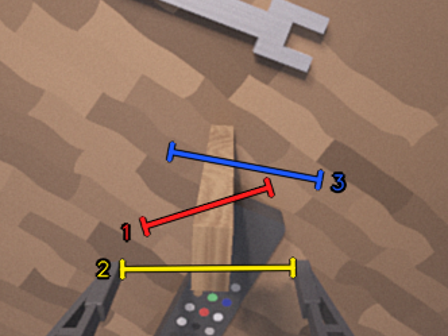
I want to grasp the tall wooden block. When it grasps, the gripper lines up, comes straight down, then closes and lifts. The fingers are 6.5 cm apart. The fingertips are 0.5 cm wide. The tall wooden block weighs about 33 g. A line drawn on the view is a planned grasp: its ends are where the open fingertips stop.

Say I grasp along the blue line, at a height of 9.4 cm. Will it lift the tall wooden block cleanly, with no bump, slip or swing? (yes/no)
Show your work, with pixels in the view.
Open fingertips: (170, 151) and (319, 179)
Way in: clear.
Between the pads: nothing. They close 1.3 cm to the side of it.
Answer: no
